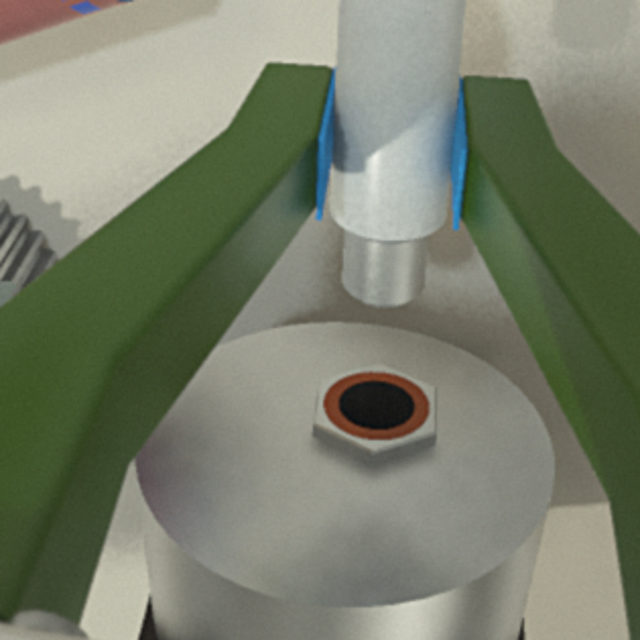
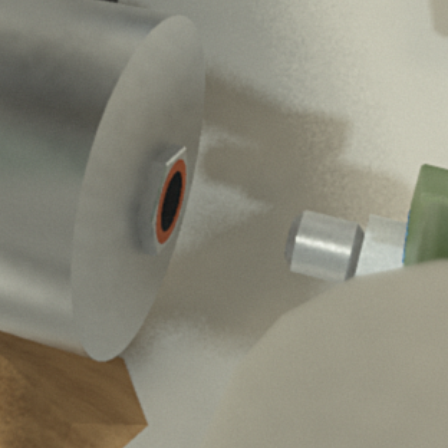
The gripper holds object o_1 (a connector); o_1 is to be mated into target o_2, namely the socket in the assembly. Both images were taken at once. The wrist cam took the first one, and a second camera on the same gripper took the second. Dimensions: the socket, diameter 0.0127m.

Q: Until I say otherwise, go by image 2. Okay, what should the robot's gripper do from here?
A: Move the connector 1 mm up in the image and 4 mm away from the camera. Then guide it straight in.
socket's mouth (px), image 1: (376,404)
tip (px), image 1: (382,291)
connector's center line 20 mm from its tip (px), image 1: (391,172)
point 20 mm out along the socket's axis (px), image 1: (383,306)
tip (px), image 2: (289,238)
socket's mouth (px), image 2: (171,201)
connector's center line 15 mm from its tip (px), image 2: (365,256)
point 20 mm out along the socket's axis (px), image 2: (265,224)
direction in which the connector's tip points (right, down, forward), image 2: [-0.97, -0.24, -0.04]
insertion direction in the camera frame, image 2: [-0.97, -0.24, -0.04]
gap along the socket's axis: 26 mm
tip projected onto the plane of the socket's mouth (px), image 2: (164,207)
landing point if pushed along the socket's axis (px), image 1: (373,421)
